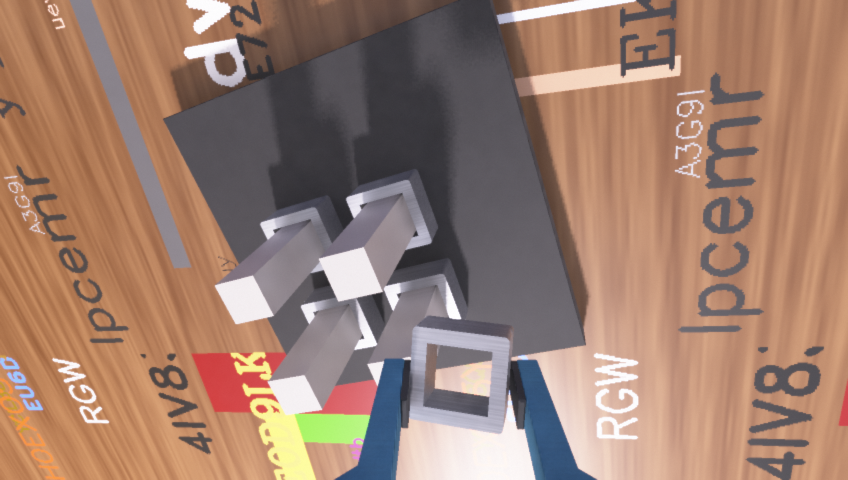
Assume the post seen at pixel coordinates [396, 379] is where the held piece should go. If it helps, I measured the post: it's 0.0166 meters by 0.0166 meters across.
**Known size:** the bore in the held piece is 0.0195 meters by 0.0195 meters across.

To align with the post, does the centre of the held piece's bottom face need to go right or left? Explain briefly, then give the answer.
Leading end at (465, 363), post at (396, 379)
Gap along the axis ≈ 6.6 mm
Pushed straight on, it lands at (468, 351)
Its miss has a component of 60.5 px right
Scale that way ≈ 2.9 px/mm
Offset = 60.5 / 2.9 = 20.9 mm
Final answer: Left
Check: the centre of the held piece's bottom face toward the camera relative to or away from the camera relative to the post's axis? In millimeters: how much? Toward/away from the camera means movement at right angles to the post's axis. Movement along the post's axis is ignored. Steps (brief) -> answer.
Leading end at (465, 363), post at (396, 379)
Gap along the axis ≈ 6.6 mm
Pushed straight on, it lands at (468, 351)
Its miss has a component of 48.5 px toward the camera
Scale that way ≈ 2.28 px/mm
Offset = 48.5 / 2.28 = 21.3 mm
Final answer: Toward, 21.3 mm
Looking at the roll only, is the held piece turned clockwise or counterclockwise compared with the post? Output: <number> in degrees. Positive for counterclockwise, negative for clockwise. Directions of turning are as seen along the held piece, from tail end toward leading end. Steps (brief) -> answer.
Across its leading end, its midline runs from (422, 357) to (510, 369)
Matched to the post, that would run from (424, 371) to (509, 355)
So it's rolled about 19° clockwise
Final answer: -19
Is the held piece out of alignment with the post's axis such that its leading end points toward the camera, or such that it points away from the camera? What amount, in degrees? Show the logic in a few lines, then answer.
Leading end at (465, 363)
10 mm back along its center line: (460, 373)
If it were straight, that would be at (461, 384)
The difference has a component of 8.1 px toward the camera
At about 2.58 px/mm, that's 8.1 / 2.58 = 3.1 mm
Its tail end leans asin(3.1 / 10) = 18° that way, so its leading end points away from the camera
Final answer: Away, 18°
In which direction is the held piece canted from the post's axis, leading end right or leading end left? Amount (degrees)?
Right, 8°
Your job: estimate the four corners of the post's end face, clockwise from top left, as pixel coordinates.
(367, 364), (410, 356), (426, 394), (384, 400)
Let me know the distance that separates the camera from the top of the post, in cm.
18.8 cm
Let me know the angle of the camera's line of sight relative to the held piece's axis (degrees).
20°
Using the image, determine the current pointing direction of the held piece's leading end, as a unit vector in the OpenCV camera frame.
[0.25, -0.07, 0.97]
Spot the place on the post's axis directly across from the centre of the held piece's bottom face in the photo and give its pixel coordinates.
(392, 391)
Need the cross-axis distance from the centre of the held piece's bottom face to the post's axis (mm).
29.8 mm
